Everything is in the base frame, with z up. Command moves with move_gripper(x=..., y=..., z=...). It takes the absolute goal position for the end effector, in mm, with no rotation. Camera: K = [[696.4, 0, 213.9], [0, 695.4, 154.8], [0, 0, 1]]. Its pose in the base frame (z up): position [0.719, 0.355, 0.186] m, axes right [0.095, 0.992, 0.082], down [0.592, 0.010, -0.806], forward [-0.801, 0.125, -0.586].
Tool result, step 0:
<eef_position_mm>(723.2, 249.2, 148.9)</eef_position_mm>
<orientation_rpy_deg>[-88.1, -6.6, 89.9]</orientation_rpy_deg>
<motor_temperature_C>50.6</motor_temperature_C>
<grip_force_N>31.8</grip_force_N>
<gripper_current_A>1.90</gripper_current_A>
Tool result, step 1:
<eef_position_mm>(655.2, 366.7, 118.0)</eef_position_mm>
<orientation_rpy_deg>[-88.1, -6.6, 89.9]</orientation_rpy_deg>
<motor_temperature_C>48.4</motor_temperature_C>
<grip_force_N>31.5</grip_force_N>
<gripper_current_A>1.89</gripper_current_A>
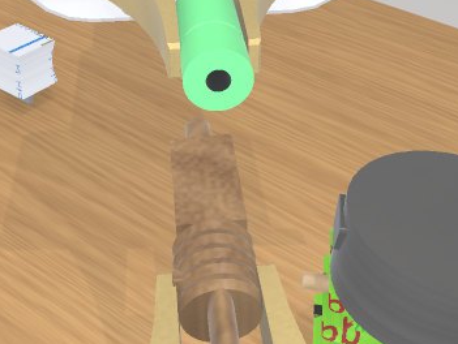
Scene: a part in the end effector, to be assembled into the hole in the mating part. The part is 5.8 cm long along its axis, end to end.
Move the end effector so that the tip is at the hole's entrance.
move_gripper(x=644.9, y=371.1, z=121.1)
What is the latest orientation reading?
[-88.1, -6.6, 89.9]
